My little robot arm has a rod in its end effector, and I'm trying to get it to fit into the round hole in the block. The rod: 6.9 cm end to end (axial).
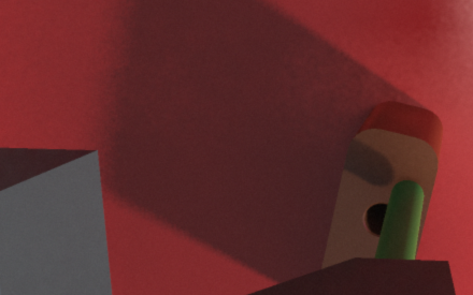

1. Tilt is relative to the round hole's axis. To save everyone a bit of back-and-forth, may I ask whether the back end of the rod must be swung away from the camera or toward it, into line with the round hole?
Toward
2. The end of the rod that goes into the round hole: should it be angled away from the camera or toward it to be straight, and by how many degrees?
Away from the camera, 6°
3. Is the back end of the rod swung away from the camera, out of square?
Yes
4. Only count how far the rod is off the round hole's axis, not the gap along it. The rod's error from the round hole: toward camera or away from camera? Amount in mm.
Toward camera, 8.5 mm.
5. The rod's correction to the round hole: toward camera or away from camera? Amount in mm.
Away from camera, 8.5 mm.
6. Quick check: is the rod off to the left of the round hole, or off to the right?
It's off to the right.
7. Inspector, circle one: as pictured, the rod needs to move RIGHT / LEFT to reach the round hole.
Left
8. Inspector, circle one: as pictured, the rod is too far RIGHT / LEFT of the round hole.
Right
